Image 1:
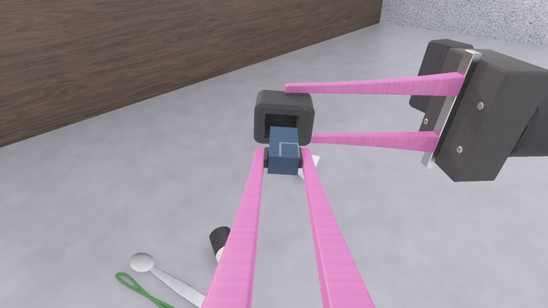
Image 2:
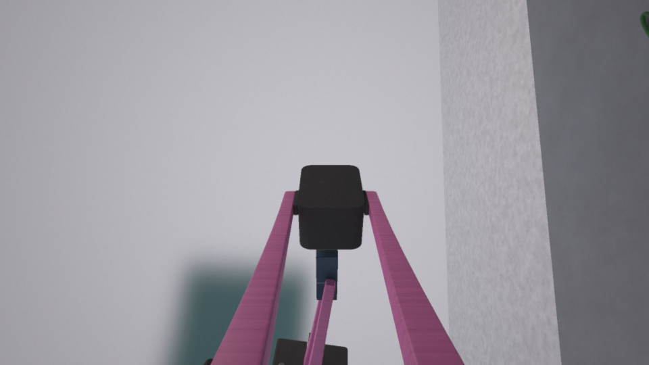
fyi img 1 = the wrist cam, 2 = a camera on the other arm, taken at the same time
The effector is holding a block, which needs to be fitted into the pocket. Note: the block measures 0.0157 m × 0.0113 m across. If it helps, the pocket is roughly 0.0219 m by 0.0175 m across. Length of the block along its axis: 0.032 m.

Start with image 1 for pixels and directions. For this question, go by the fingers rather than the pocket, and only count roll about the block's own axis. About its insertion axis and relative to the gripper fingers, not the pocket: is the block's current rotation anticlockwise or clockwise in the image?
clockwise
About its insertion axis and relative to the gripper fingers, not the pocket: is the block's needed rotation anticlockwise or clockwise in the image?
anticlockwise
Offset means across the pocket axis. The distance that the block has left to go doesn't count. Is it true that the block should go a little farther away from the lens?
Yes
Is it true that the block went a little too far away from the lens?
No
